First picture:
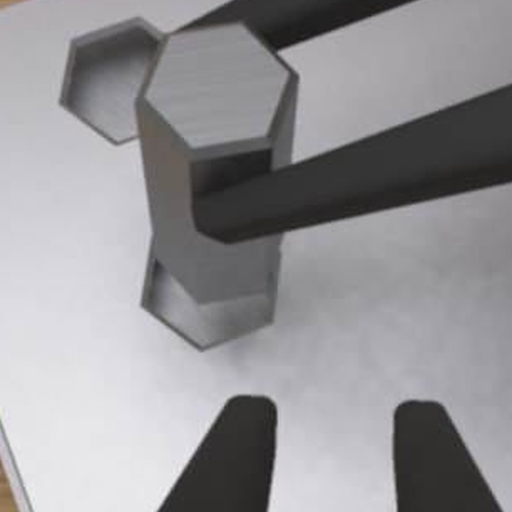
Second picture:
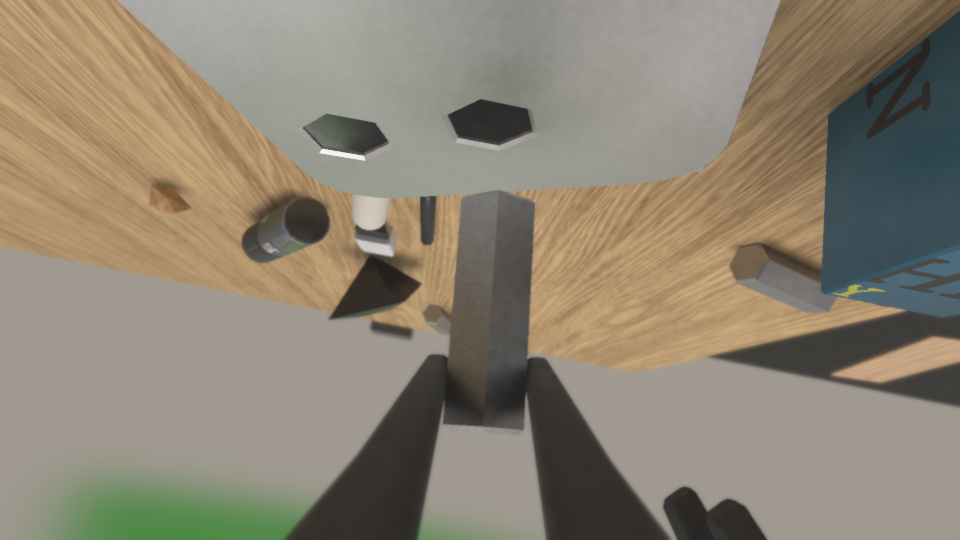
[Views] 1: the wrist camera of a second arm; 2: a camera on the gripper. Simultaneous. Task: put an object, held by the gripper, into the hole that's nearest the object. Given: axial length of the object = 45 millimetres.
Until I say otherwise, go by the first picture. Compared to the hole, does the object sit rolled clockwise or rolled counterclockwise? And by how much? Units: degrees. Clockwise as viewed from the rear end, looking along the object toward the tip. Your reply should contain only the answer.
12° clockwise

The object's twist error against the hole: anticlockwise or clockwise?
The twist error is clockwise.

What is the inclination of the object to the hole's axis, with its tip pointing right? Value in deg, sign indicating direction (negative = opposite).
1

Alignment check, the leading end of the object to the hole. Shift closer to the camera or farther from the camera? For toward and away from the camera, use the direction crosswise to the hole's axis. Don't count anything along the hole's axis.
Farther

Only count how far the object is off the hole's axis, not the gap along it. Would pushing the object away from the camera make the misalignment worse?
No

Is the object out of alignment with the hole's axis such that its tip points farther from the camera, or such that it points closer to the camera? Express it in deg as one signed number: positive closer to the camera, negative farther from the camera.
2
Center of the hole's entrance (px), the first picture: (211, 278)
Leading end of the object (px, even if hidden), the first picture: (220, 248)
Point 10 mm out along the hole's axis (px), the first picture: (212, 255)
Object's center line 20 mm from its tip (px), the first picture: (219, 186)
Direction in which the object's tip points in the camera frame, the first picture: [-0.06, 0.40, 0.92]
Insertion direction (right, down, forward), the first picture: [-0.08, 0.36, 0.93]
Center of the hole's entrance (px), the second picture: (490, 126)
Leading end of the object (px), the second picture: (498, 204)
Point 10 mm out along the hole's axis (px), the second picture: (489, 169)
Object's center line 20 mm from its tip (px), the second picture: (491, 299)
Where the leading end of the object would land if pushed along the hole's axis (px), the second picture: (499, 125)
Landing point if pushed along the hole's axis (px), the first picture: (218, 290)
